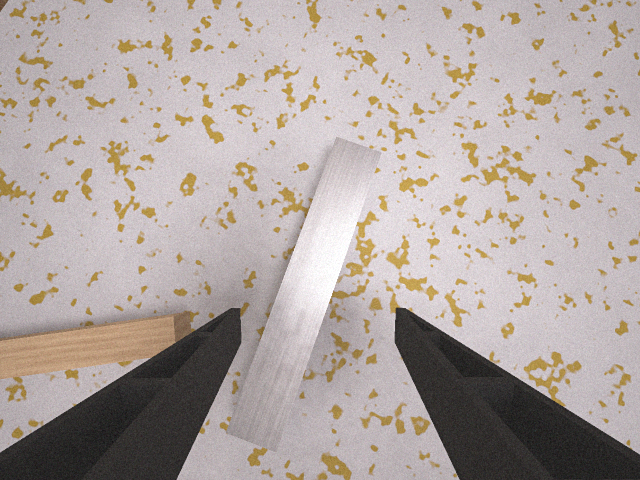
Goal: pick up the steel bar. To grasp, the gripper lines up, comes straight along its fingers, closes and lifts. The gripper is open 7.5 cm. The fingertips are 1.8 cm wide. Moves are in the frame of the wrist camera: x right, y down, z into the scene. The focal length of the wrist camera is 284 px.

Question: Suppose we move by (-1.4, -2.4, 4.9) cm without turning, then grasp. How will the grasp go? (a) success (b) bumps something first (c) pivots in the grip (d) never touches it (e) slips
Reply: c

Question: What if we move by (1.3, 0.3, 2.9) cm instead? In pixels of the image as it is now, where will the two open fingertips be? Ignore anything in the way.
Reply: (276, 315) and (403, 314)

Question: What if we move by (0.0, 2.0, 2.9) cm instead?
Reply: (254, 344) and (382, 344)

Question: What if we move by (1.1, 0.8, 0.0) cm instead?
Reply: (264, 340) and (418, 340)

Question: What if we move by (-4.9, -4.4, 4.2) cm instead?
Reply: (182, 235) and (301, 235)

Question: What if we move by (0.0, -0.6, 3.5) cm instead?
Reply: (256, 298) and (379, 298)

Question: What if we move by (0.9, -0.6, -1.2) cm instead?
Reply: (254, 319) and (423, 319)
